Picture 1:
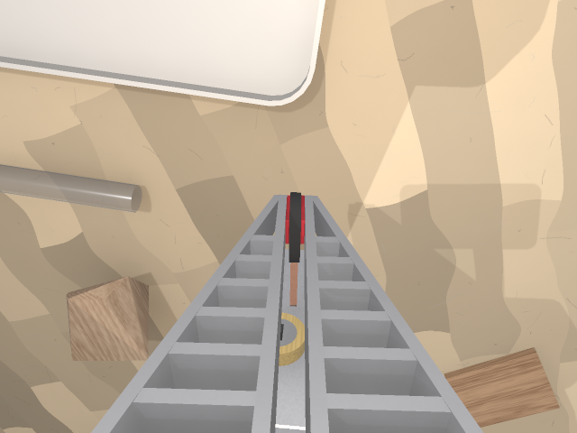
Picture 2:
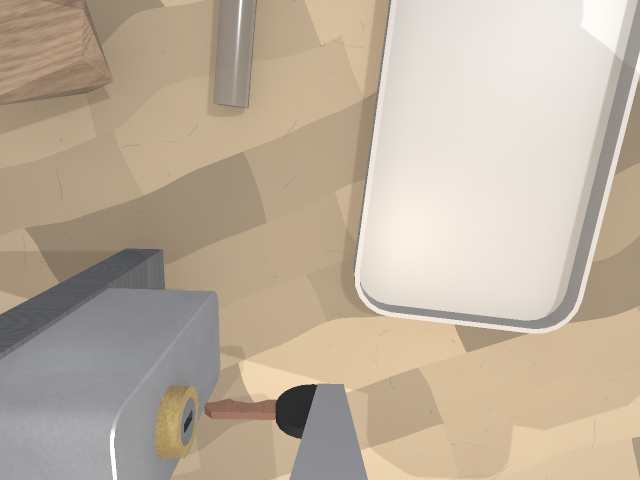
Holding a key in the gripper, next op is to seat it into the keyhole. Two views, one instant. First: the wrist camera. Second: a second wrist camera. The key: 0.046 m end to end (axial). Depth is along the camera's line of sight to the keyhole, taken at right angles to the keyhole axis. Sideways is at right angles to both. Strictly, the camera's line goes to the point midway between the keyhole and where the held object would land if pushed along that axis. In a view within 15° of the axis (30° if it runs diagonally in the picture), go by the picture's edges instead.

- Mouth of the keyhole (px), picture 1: (278, 331)
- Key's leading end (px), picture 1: (293, 304)
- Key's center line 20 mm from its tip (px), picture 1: (294, 261)
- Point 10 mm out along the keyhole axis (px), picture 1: (278, 310)
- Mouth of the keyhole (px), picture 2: (188, 421)
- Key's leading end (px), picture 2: (205, 408)
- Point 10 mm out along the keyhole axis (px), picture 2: (222, 422)
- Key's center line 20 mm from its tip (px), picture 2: (267, 409)
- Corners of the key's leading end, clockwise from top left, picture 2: (205, 402), (206, 409), (204, 413), (204, 406)
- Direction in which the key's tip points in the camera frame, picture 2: [-1.00, -0.01, 0.03]
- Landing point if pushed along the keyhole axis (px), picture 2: (202, 408)
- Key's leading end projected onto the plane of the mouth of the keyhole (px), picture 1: (293, 306)

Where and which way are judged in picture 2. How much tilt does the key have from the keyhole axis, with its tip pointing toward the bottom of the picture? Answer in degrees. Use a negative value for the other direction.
+1

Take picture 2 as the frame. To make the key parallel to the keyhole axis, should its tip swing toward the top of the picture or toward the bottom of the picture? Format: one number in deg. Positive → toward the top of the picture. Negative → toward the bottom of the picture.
+1

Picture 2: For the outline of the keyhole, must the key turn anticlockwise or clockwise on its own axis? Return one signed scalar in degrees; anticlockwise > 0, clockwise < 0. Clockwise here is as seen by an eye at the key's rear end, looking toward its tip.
-3

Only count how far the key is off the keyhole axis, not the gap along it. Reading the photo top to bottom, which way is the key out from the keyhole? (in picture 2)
Toward the top

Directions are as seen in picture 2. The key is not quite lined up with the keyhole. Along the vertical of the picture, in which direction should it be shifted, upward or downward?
Downward

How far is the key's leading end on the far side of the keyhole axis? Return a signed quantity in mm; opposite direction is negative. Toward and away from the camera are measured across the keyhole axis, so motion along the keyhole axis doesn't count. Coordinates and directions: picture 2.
+13.6

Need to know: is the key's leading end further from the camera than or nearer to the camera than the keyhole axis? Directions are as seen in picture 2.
Further

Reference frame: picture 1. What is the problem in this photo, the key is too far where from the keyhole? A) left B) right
B

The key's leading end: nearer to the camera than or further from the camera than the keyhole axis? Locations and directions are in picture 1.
Further

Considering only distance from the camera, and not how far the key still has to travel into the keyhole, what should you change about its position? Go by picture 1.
Move it closer to the camera
